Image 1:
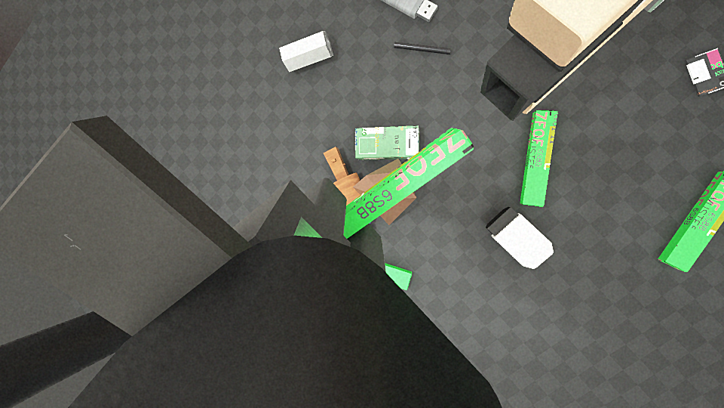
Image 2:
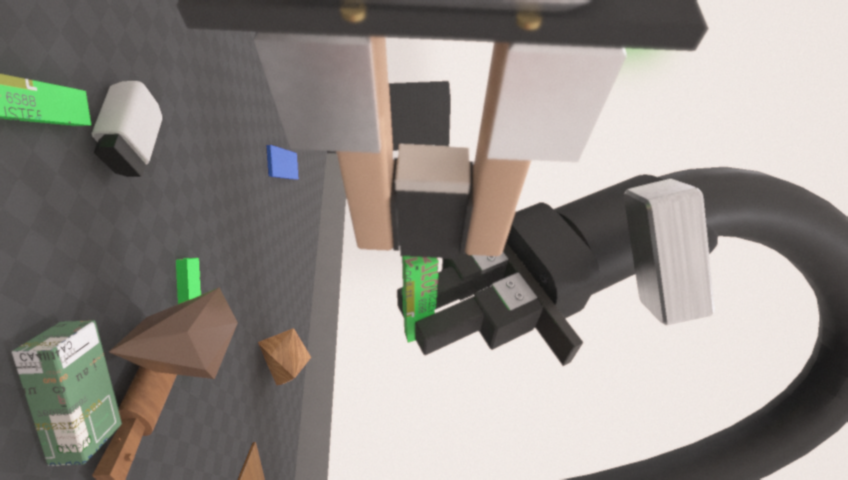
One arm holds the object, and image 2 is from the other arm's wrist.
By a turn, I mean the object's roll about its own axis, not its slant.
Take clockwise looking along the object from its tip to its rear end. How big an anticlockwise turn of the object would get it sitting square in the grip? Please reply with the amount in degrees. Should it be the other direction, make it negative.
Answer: +9
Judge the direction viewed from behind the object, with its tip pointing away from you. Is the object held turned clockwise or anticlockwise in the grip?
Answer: anticlockwise
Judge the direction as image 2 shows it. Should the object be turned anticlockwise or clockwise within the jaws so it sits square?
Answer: anticlockwise
